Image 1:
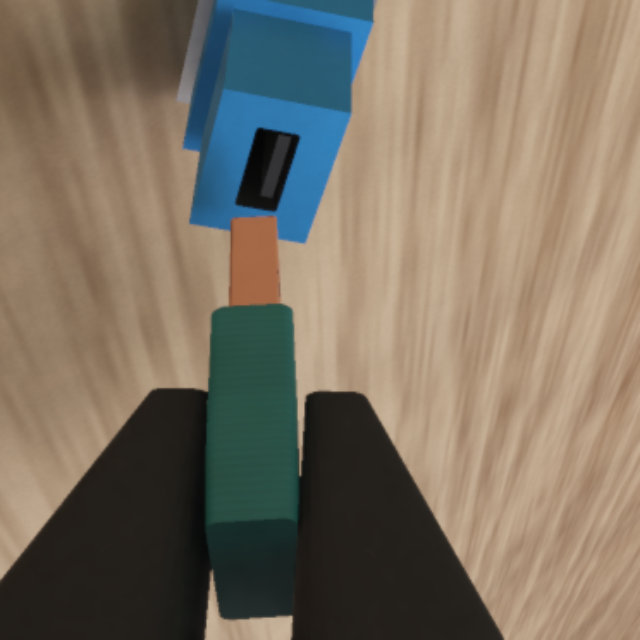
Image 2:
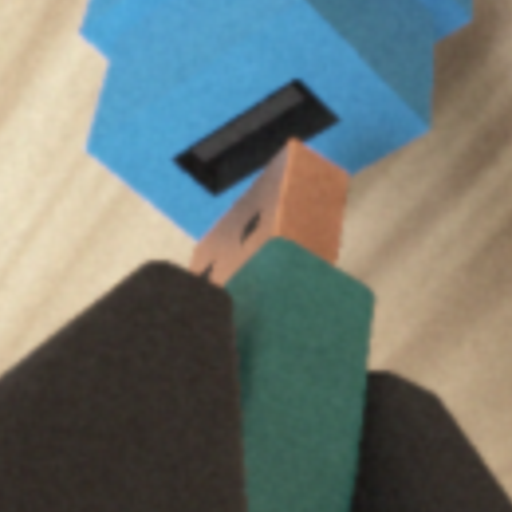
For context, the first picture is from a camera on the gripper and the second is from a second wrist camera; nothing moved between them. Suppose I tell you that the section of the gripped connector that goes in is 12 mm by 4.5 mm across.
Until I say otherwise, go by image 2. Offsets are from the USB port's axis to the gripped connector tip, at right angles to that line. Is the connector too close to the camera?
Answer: Yes.
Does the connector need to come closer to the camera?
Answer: No.
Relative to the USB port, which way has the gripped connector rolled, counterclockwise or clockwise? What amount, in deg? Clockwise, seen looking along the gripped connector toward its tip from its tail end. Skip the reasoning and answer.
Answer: Counterclockwise, 14°
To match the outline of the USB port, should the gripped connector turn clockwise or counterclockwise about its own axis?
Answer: Clockwise
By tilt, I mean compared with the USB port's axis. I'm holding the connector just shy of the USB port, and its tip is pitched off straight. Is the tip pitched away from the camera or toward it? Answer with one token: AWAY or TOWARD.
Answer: AWAY
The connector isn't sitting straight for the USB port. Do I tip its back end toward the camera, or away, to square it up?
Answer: Away
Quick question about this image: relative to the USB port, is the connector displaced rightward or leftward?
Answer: It's displaced rightward.
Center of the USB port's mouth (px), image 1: (266, 171)
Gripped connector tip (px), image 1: (256, 253)
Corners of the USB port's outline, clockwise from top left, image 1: (256, 126), (301, 135), (276, 212), (234, 205)
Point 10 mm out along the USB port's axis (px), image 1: (260, 245)
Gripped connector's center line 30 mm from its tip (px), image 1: (256, 559)
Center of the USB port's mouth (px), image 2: (254, 140)
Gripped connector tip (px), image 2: (269, 211)
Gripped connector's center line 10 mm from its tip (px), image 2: (247, 319)
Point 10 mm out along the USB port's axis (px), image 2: (238, 241)
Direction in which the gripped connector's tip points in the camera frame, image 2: [0.10, -0.72, 0.68]
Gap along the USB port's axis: 9 mm
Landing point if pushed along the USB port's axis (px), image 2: (282, 121)
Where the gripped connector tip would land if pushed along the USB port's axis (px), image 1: (262, 187)
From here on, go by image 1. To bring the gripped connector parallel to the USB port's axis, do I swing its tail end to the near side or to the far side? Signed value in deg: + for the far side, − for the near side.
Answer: -1
